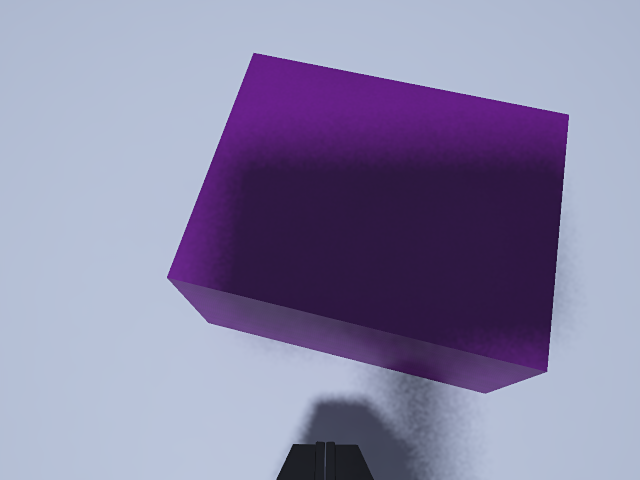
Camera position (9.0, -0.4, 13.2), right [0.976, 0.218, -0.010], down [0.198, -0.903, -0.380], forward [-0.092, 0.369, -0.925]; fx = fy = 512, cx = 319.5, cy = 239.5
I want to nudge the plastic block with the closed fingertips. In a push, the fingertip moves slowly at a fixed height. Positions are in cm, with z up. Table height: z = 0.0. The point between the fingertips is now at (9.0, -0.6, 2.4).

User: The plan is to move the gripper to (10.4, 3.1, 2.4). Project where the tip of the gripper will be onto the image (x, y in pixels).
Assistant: (422, 295)

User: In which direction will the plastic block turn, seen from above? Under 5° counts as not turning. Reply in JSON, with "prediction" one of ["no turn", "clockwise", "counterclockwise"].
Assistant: {"prediction": "counterclockwise"}
